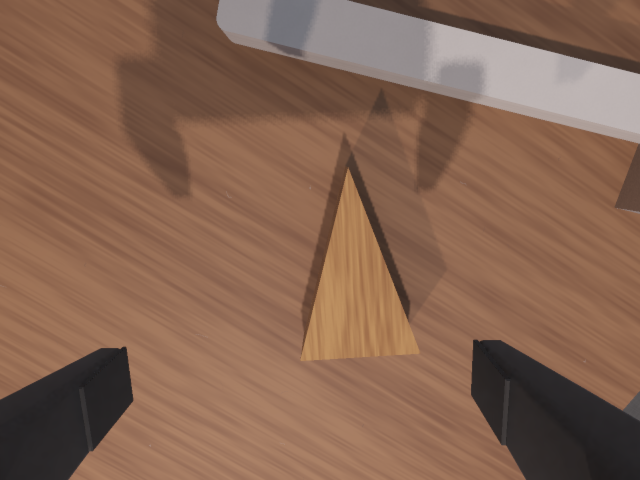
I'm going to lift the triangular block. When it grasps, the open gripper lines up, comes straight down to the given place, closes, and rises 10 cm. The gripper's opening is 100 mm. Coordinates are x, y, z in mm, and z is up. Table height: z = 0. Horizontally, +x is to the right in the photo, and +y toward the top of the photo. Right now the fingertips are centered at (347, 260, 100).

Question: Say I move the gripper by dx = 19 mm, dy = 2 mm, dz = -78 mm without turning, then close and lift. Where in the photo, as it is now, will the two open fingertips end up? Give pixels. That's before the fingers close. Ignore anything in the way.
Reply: (246, 286) and (456, 281)

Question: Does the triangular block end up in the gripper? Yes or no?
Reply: Yes
